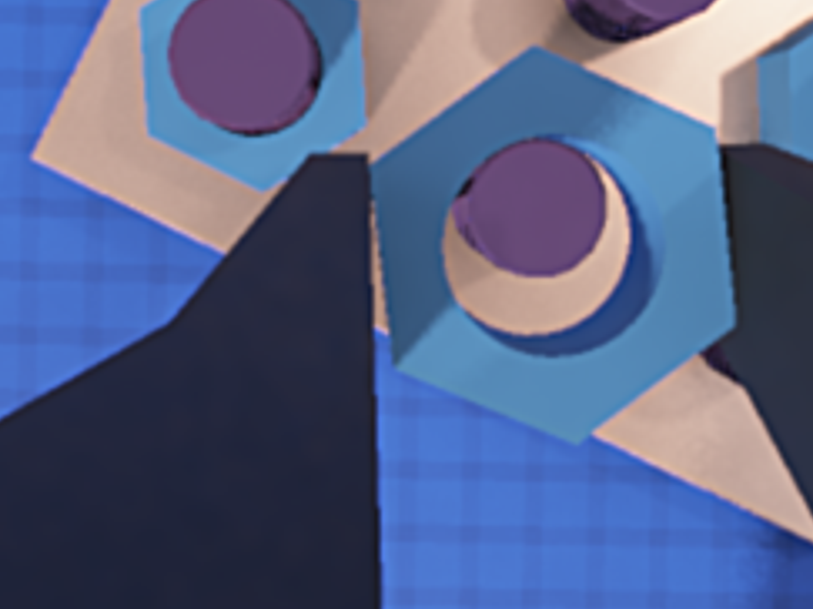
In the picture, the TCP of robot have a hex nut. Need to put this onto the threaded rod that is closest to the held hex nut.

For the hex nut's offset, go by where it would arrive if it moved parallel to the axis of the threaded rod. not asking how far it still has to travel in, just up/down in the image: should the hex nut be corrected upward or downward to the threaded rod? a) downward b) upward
b
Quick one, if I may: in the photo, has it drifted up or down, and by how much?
Down, 1.4 mm
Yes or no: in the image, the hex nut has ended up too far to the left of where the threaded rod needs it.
Yes
